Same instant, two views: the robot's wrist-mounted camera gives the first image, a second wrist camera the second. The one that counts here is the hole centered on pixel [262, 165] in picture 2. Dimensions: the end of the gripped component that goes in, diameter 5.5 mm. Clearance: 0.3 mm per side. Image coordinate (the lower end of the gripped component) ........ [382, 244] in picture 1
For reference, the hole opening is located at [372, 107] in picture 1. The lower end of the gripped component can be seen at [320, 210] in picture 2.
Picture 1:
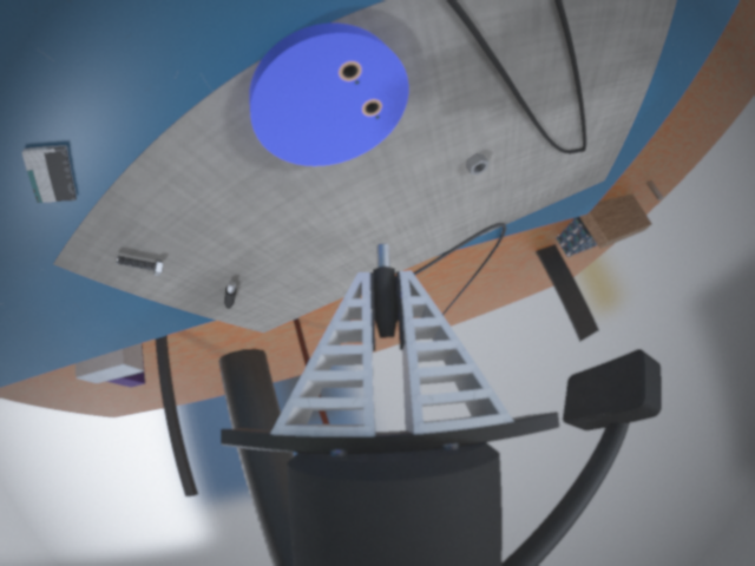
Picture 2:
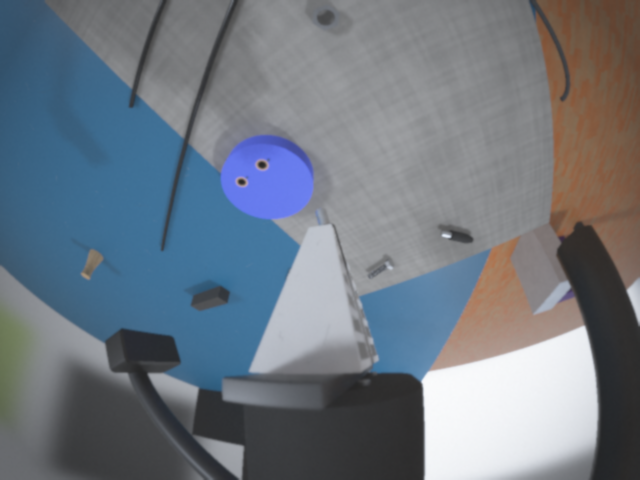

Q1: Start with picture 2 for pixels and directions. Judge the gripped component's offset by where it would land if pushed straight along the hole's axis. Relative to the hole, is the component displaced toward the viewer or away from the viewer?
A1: Toward the viewer
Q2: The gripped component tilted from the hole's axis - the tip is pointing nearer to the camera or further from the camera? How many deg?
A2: 10° nearer
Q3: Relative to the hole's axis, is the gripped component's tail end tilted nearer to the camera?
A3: No
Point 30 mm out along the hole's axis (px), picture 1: [399, 153]
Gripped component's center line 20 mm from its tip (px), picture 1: [385, 291]
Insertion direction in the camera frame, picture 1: [-0.32, -0.87, 0.37]
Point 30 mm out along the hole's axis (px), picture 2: [252, 194]
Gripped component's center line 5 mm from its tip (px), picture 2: [322, 218]
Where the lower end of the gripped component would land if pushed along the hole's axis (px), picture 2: [321, 163]
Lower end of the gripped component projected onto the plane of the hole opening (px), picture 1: [353, 172]
